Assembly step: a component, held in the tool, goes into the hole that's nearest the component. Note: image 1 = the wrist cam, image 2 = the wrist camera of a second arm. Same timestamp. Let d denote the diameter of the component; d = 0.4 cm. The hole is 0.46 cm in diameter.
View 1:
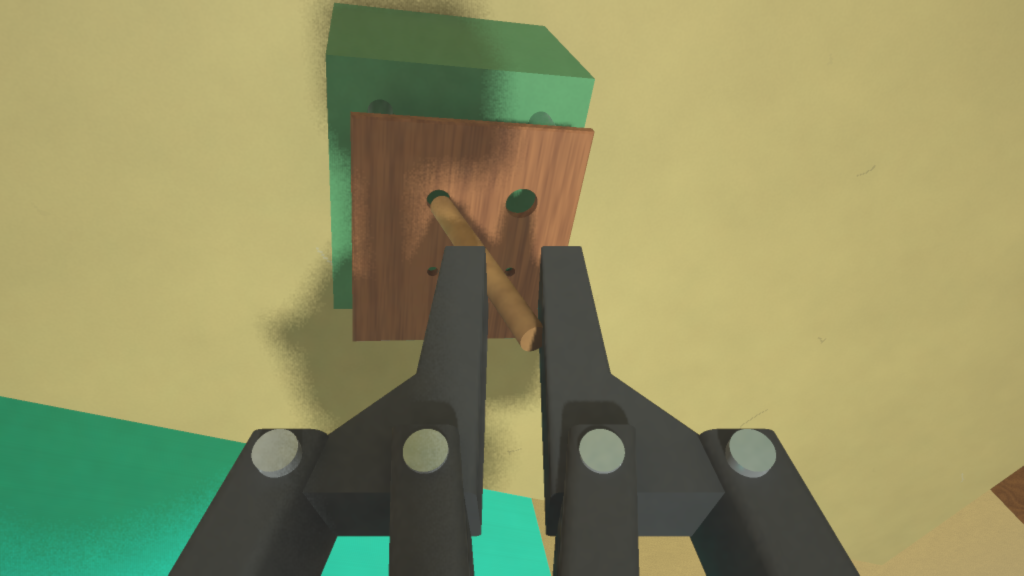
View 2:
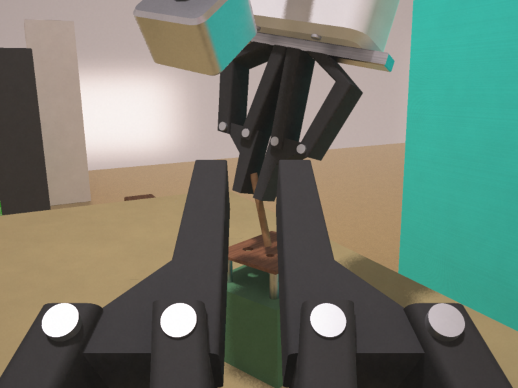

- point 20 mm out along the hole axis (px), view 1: (450, 258)
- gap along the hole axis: 6.2 mm
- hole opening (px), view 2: (270, 255)
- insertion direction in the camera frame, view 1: [-0.20, -0.59, 0.78]
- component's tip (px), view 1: (441, 206)
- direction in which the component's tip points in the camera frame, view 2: [0.20, 0.97, 0.12]
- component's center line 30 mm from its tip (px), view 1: (505, 297)
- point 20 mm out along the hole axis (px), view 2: (270, 220)
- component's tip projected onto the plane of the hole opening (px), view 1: (437, 190)
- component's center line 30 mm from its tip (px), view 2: (257, 191)
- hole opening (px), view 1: (438, 200)
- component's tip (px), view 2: (268, 245)
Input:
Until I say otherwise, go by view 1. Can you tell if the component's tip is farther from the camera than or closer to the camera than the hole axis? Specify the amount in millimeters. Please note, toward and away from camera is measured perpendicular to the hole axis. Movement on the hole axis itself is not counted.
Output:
closer, 2.2 mm
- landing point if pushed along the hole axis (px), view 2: (268, 256)
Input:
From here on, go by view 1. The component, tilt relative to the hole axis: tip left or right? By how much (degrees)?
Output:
left, 12°
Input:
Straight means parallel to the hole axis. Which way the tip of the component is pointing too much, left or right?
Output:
It points too much to the left.
